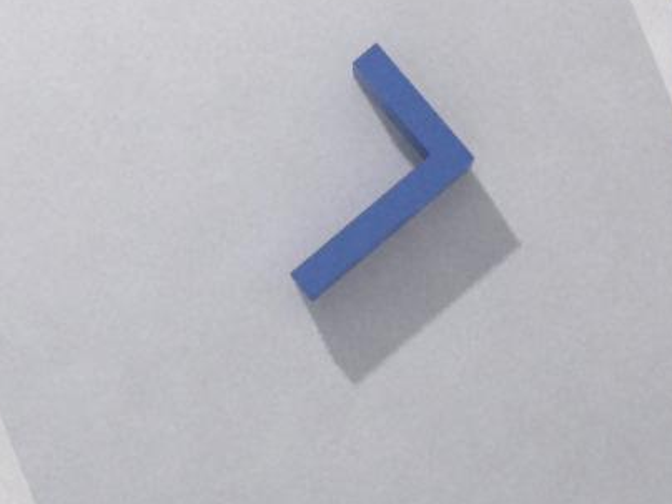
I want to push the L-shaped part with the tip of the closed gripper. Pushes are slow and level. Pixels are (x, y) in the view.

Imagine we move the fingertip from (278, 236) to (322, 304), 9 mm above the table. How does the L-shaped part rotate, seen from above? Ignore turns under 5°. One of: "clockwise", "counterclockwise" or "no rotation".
counterclockwise
